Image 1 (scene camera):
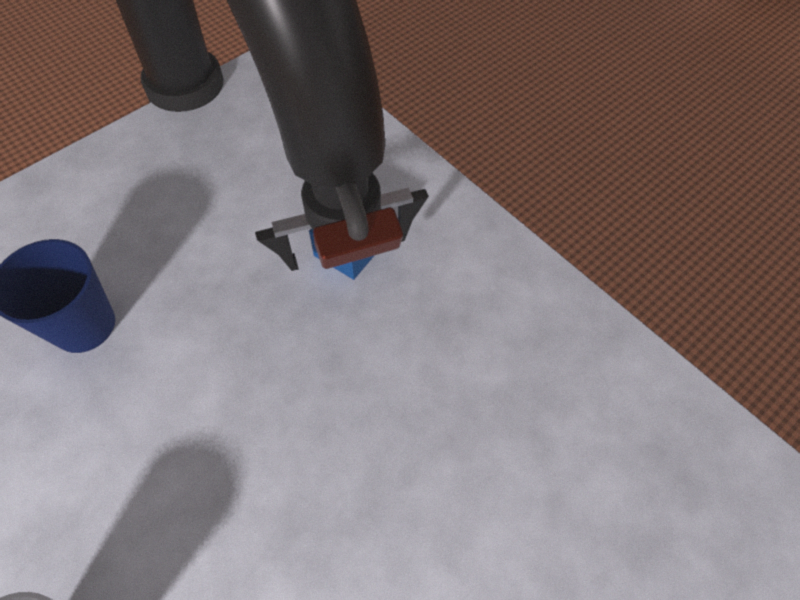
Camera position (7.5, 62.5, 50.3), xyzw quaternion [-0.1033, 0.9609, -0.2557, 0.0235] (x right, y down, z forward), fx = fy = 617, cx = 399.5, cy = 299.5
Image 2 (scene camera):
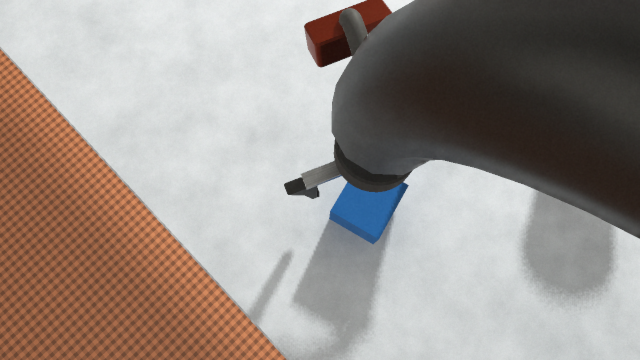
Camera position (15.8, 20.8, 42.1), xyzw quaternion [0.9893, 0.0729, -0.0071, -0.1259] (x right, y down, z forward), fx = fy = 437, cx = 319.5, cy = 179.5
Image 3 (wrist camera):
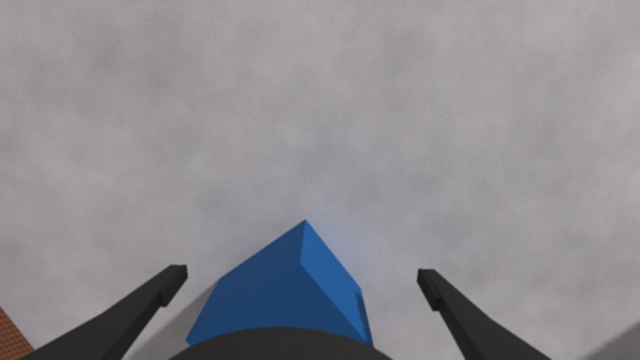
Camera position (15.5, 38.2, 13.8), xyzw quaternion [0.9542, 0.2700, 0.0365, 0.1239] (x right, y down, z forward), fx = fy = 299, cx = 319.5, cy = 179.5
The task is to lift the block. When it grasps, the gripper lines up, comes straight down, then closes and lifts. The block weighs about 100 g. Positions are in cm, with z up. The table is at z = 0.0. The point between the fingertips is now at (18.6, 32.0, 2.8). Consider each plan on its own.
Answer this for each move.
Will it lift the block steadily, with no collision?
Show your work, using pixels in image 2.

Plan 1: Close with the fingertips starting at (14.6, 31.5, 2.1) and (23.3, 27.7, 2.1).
Open fingertips: (322, 175) and (410, 228)
Their height above the table: 2.1 cm
Way in: clear.
The fingers overlap it by 2.0 cm from their tips.
Width at the pads: 4.8 cm
Once gripped, the pads press on it head-on.
Weight: about 100 g
Center of mass: (367, 202), 0.1 cm horizontally from the middle of where it's gripped
The pads can hold that.
Answer: Yes

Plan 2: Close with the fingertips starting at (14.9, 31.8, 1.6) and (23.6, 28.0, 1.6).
Open fingertips: (325, 174) and (412, 226)
Their height above the table: 1.6 cm
Way in: clear.
The fingers overlap it by 2.6 cm from their tips.
Width at the pads: 4.8 cm
Once gripped, the pads press on it head-on.
Weight: about 100 g
Center of mass: (367, 202), 0.4 cm horizontally from the middle of where it's gripped
The pads can hold that.
Answer: Yes

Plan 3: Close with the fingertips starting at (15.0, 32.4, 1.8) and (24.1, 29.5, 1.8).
Open fingertips: (327, 168) and (419, 211)
Their height above the table: 1.8 cm
Way in: clear.
The fingers overlap it by 2.4 cm from their tips.
Width at the pads: 4.9 cm
Once gripped, the pads press on it about 5° from head-on.
Weight: about 100 g
Center of mass: (367, 202), 1.5 cm horizontally from the middle of where it's gripped
The pads can hold that.
Answer: Yes
